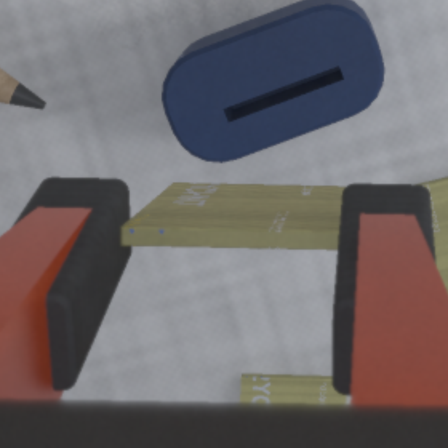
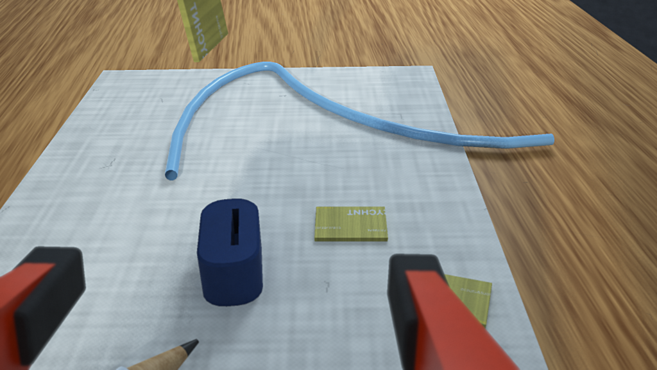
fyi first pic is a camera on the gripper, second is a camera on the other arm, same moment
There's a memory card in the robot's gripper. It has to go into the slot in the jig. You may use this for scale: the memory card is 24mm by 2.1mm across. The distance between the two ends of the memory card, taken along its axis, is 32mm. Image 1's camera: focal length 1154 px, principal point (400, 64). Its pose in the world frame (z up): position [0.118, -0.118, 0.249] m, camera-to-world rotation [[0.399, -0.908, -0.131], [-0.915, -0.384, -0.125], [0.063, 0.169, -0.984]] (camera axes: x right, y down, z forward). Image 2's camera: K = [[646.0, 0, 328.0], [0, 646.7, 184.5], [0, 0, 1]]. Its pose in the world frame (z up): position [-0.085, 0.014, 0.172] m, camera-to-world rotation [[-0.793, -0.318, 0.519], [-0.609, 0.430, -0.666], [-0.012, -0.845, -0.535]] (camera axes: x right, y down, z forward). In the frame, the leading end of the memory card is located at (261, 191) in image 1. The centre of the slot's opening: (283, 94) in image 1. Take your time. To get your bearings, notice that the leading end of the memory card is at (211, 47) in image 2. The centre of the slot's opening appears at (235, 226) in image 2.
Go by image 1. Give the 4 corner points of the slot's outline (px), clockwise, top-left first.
(222, 109), (339, 65), (344, 79), (228, 122)
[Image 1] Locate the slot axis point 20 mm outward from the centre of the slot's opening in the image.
(279, 115)
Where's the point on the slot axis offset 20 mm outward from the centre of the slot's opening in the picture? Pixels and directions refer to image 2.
(230, 183)
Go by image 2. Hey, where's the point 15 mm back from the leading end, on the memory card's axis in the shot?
(200, 4)
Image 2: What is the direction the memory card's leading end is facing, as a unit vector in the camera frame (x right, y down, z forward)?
[0.14, 0.83, 0.54]
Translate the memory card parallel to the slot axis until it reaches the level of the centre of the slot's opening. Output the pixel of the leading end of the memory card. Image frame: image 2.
(232, 226)
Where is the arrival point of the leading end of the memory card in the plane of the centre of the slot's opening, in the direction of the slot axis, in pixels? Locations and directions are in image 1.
(281, 88)
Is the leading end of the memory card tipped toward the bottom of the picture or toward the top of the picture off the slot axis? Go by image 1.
Down
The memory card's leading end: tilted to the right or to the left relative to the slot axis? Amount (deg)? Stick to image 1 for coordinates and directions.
Right, 3°
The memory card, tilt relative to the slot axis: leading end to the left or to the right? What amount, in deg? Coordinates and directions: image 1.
Right, 3°
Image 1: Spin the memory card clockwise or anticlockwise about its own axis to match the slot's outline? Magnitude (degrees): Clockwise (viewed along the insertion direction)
Anticlockwise, 22°
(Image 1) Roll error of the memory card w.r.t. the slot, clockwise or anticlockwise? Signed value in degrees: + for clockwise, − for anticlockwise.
22
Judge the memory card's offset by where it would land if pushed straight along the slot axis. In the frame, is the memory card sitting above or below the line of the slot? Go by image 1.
Above
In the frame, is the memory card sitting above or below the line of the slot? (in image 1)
Above
